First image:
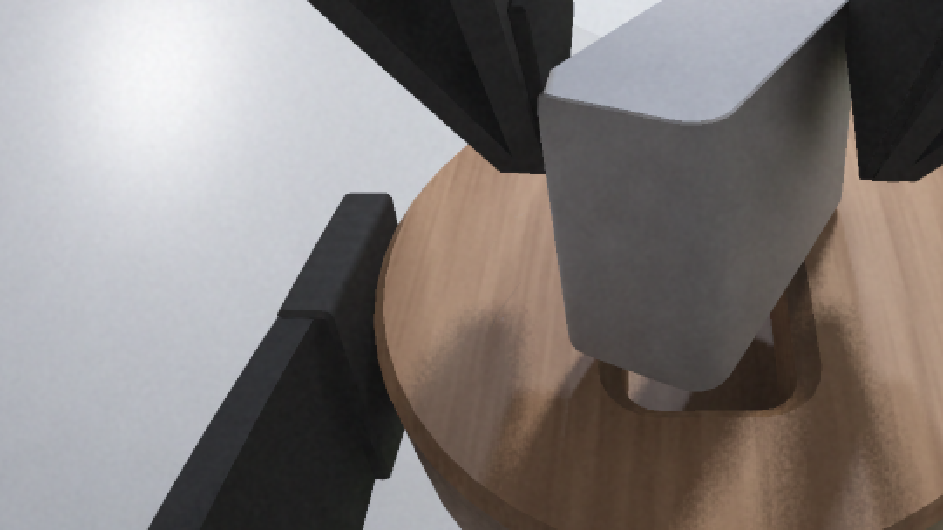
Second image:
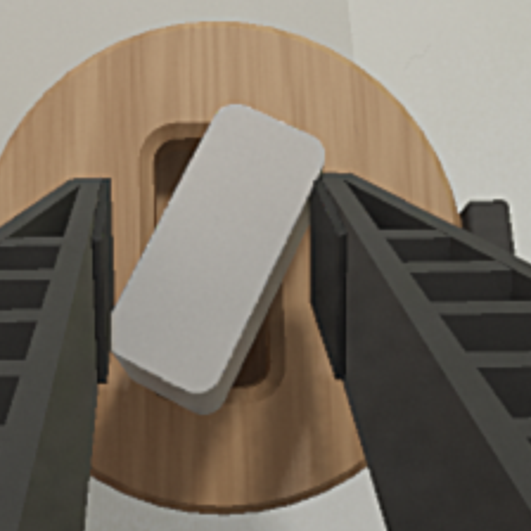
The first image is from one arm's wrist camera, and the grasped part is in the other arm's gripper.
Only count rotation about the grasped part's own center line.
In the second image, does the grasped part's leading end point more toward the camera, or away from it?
away
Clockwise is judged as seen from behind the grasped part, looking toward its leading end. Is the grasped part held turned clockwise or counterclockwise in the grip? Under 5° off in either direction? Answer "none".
clockwise
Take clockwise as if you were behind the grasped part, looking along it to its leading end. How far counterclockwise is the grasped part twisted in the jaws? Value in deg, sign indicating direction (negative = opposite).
-28
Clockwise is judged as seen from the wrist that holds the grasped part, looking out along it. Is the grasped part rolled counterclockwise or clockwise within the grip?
clockwise
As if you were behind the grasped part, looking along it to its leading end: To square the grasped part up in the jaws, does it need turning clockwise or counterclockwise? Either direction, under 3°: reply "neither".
counterclockwise
